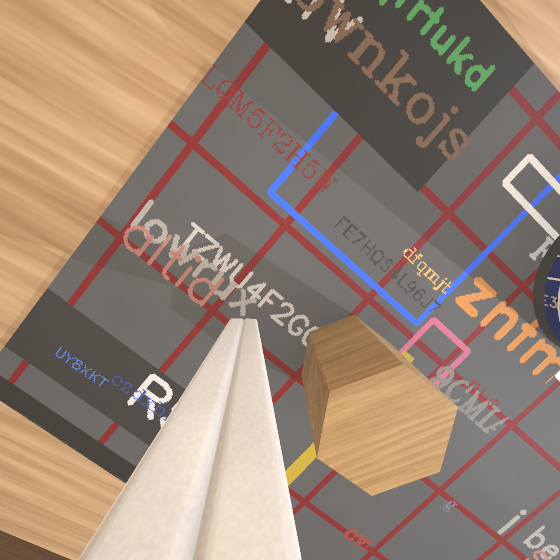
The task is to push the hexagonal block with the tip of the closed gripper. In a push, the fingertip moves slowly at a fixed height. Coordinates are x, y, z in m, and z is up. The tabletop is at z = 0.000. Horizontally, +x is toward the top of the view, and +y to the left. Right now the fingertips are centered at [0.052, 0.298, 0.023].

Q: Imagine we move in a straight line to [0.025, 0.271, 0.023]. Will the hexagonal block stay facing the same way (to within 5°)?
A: No

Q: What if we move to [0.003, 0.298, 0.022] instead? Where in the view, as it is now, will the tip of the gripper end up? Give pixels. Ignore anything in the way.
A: [247, 455]

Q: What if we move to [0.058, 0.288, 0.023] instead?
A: [271, 311]

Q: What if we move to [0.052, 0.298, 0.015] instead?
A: [246, 323]

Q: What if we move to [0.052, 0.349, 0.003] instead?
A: [121, 314]

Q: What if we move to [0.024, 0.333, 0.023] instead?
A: [146, 406]

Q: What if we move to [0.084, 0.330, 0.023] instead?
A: [139, 232]
